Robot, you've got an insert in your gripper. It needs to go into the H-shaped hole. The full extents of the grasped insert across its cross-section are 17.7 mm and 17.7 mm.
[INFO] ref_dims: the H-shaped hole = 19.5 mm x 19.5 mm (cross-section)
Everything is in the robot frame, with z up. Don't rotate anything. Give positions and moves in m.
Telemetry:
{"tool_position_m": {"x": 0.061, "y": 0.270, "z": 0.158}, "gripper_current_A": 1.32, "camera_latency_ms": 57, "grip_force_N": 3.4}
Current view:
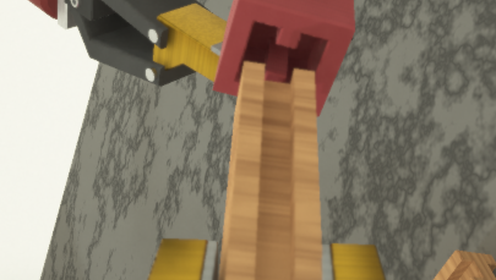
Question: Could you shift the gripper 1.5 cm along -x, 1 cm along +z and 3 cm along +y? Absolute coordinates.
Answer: {"x": 0.046, "y": 0.300, "z": 0.168}
